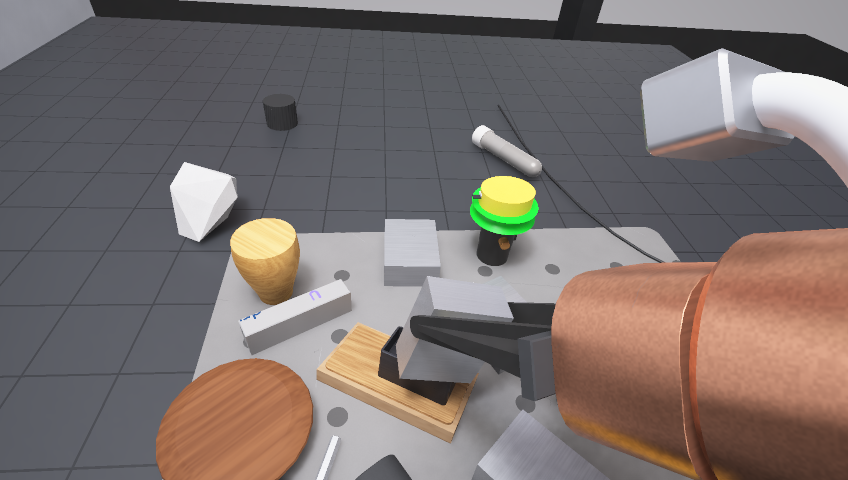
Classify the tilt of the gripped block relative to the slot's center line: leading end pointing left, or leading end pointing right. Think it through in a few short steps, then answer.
Leading end at (432, 364)
50 mm back along its center line: (464, 306)
If it were straight, that would be at (448, 297)
The difference has a component of 18.0 px right
At about 1.94 px/mm, that's 18.0 / 1.94 = 9.3 mm
Its back end leans asin(9.3 / 50) = 11° that way, so its leading end points left
So: left
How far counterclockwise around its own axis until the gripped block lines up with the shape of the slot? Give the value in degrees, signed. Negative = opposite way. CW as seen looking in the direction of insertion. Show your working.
Across its leading end, its midline runs from (397, 361) to (466, 366)
Matched to the slot, that would run from (401, 345) to (465, 383)
So it's rolled about 33° counterclockwise
So: -33
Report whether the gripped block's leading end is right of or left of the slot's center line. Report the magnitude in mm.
right, 7.0 mm
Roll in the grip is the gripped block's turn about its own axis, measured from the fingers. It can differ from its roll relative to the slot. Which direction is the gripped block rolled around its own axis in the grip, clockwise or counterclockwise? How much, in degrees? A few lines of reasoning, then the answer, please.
Across its leading end, its midline runs from (397, 361) to (466, 366)
Square in the fingers, that would run from (400, 372) to (461, 356)
So it's rolled about 19° clockwise
So: clockwise, 19°
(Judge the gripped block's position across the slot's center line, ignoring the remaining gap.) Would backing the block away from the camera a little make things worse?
No
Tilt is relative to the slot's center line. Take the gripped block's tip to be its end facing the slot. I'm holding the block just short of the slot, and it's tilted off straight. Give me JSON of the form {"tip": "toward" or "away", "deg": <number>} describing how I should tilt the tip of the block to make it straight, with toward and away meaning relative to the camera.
{"tip": "toward", "deg": 3}
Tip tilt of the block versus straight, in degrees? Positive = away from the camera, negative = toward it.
+3°
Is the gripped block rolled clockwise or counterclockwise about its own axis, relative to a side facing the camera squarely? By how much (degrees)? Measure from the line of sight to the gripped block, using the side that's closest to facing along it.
counterclockwise, 33°
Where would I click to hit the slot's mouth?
(423, 351)
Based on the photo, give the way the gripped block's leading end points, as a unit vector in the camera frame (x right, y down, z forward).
[-0.31, 0.75, 0.58]
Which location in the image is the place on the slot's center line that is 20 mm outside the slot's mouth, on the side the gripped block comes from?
(428, 327)
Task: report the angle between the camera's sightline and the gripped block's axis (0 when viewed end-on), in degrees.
42°
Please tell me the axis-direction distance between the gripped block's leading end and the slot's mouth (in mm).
4.8 mm
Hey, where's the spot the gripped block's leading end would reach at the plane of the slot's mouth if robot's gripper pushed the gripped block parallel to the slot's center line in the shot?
(431, 369)
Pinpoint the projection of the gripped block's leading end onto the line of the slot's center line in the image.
(424, 345)
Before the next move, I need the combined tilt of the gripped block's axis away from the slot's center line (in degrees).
11°
